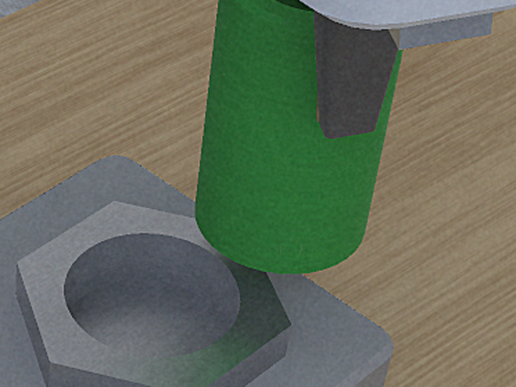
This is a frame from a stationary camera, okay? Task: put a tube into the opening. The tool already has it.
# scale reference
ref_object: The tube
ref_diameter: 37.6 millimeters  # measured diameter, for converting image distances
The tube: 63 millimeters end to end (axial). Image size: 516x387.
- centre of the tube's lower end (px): (279, 216)
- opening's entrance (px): (151, 292)
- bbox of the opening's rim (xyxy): [64, 233, 239, 357]
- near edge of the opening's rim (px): (140, 355)
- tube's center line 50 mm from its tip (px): (310, 27)
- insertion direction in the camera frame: [-0.02, 0.72, 0.70]
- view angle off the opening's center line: 46 degrees
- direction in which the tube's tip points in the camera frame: [-0.01, 0.73, 0.68]
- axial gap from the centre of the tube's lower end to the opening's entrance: 12.1 mm
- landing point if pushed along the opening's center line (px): (272, 256)
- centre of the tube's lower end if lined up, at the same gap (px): (156, 252)

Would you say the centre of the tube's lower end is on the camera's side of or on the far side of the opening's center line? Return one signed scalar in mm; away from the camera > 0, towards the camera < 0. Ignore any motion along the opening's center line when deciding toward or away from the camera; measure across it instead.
17.5

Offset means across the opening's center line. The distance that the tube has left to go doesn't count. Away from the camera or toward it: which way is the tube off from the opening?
away

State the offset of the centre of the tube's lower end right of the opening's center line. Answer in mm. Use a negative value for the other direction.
25.2

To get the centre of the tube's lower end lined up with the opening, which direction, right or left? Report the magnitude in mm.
left, 25.2 mm

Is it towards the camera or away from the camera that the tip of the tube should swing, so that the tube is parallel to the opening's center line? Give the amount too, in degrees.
away, 1 degree
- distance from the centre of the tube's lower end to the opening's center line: 30.7 mm
